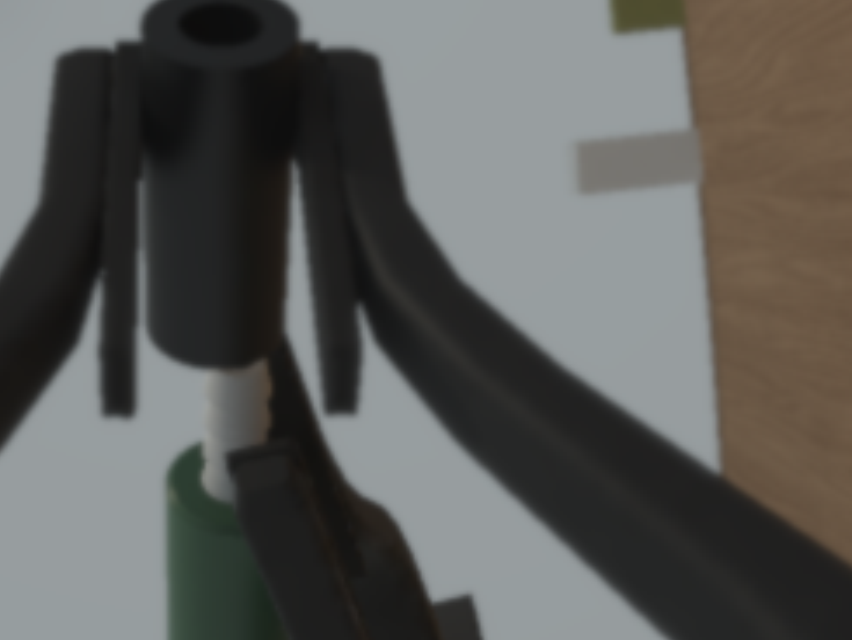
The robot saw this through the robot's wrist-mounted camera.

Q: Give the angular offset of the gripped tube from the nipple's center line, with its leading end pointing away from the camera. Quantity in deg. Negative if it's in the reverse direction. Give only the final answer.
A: 0.0
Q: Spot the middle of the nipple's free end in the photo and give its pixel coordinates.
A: [238, 358]
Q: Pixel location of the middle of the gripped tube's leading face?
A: [215, 325]
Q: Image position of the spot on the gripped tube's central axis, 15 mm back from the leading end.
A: [218, 165]
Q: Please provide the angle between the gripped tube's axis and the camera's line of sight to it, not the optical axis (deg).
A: 47.6
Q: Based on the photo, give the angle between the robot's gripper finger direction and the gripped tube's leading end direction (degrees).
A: 90.0
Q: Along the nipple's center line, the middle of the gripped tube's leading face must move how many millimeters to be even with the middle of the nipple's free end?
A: 3.2 mm
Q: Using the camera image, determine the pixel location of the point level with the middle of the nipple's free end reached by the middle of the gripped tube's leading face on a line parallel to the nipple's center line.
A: [215, 355]
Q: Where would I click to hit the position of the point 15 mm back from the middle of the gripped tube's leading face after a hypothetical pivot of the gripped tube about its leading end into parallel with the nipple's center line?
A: [218, 165]
